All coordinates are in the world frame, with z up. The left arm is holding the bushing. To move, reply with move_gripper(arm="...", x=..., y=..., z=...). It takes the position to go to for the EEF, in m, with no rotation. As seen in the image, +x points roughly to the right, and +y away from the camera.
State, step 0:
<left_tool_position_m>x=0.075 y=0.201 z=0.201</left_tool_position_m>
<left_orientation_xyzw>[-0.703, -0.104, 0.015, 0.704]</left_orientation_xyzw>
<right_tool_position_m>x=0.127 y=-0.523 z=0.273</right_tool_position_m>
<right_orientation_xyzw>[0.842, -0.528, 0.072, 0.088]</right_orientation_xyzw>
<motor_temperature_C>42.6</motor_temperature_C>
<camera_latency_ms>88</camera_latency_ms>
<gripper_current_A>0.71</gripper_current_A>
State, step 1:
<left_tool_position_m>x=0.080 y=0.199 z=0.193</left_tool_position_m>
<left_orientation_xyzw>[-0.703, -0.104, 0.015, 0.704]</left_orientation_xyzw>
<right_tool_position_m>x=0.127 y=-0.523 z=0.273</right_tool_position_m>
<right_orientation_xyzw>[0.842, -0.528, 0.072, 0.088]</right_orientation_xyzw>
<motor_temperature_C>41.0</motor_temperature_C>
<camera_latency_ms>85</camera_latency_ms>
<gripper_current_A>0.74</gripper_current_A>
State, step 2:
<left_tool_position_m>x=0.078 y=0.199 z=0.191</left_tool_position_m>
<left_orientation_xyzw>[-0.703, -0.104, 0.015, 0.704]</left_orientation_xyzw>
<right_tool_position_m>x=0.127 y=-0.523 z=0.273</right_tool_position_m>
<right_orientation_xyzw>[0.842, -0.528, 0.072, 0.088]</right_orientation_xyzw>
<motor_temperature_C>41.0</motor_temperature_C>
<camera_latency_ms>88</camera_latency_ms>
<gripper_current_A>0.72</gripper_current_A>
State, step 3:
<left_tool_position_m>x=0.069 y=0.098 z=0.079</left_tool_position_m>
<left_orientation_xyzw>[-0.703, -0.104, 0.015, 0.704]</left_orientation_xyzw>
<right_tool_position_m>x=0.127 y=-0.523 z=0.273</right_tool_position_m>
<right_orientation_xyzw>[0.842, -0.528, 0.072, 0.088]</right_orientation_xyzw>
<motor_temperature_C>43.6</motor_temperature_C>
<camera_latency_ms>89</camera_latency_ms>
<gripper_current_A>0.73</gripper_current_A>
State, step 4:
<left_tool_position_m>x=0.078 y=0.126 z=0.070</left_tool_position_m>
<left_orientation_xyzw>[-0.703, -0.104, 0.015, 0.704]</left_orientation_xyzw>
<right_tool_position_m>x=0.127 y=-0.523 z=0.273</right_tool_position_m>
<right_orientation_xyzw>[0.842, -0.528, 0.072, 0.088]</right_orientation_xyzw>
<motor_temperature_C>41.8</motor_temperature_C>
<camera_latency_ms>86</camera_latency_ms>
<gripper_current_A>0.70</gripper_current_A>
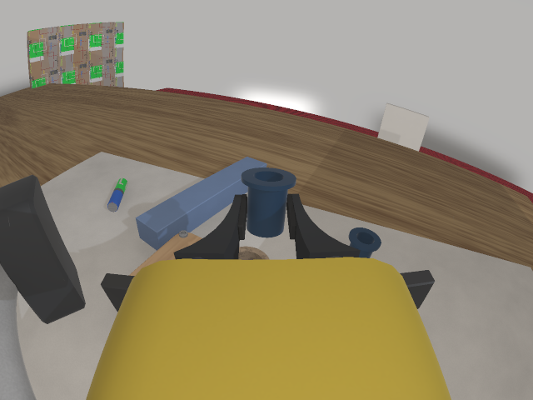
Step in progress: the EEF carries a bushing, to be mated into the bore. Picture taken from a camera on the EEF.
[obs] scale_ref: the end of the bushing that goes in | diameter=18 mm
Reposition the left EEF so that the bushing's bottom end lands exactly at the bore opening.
move_gripper(arm="left", x=0.071, y=0.127, z=0.044)
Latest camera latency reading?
86 ms
